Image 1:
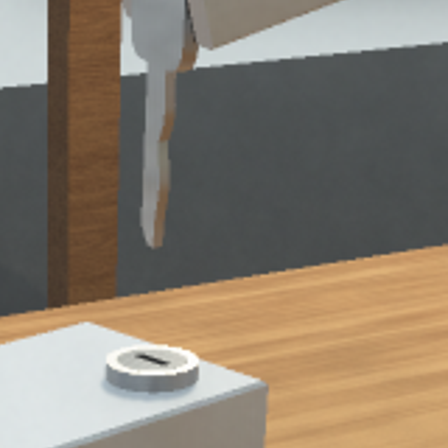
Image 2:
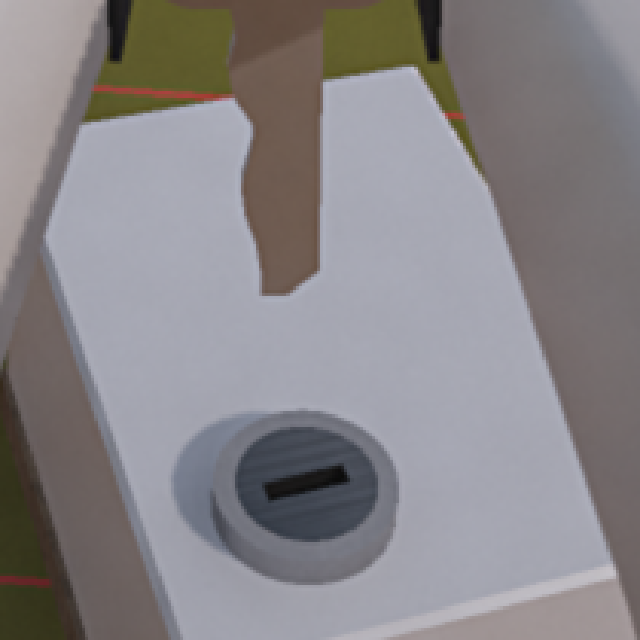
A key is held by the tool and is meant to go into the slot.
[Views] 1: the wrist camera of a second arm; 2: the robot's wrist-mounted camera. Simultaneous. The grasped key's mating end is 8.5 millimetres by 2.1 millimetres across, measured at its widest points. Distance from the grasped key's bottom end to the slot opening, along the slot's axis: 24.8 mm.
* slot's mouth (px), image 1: [152, 359]
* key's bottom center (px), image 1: [154, 245]
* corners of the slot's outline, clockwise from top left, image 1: [133, 355], [141, 353], [171, 363], [162, 366]
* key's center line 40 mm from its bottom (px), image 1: [164, 29]
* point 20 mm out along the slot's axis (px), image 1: [155, 262]
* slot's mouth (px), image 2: [306, 482]
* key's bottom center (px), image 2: [274, 287]
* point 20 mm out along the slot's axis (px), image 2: [319, 343]
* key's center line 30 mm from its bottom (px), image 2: [274, 34]
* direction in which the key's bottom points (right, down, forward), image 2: [0.00, 0.84, 0.55]
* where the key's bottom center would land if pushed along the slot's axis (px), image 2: [260, 462]
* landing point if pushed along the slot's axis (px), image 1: [151, 368]
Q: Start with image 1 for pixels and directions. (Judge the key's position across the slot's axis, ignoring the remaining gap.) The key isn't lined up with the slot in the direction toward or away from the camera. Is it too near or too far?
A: Too near
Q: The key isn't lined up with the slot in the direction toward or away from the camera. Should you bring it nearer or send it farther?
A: Farther
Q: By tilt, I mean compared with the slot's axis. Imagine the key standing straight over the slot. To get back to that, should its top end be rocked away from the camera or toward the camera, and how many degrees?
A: Away from the camera, 3 degrees.
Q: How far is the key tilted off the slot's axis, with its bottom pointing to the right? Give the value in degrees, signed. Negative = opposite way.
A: -1
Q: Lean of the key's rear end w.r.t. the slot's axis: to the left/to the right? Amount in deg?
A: right, 1 deg
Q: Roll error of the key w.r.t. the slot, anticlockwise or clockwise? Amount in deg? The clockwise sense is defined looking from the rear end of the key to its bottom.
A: clockwise, 19 deg
